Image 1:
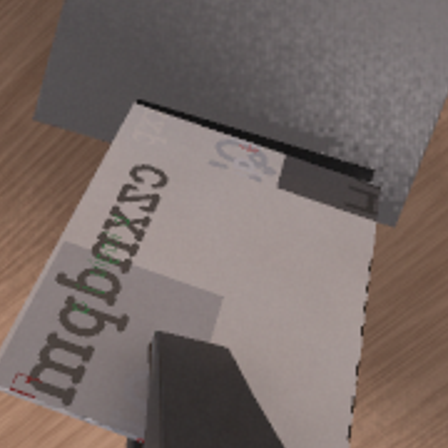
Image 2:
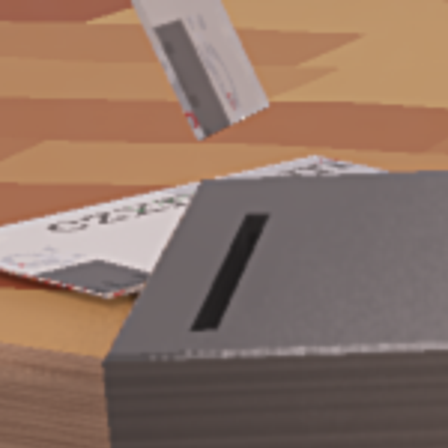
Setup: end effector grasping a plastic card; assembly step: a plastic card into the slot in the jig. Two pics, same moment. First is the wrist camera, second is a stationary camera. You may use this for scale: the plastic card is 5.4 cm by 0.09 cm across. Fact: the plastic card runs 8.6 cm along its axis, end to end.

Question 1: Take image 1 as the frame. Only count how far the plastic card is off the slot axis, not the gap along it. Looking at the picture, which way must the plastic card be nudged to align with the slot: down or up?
Down
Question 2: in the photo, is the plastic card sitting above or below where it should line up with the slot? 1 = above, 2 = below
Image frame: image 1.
1
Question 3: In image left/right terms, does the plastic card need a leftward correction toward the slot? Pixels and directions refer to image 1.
No
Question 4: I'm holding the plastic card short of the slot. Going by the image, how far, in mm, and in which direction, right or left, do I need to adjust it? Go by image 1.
2 mm, right
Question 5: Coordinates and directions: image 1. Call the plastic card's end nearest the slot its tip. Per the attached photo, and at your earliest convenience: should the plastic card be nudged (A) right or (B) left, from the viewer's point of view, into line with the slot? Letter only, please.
A
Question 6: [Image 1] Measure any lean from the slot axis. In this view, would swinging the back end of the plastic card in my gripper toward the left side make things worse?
Yes
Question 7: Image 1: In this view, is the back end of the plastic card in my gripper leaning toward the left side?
Yes
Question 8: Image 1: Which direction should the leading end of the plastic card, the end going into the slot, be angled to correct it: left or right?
left
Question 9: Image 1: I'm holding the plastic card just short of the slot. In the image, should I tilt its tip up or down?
Down
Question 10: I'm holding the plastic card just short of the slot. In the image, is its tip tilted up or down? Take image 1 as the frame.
Up
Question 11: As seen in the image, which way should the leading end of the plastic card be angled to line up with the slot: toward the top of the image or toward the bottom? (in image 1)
bottom
